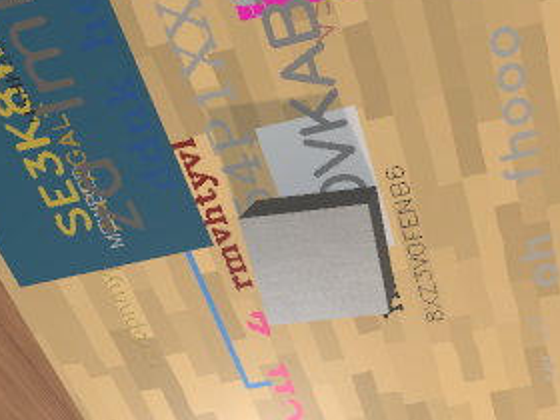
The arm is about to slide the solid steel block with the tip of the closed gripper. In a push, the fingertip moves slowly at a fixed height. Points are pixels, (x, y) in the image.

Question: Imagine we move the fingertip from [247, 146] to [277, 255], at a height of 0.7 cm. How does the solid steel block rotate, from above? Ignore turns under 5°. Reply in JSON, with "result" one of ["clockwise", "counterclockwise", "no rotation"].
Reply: {"result": "counterclockwise"}
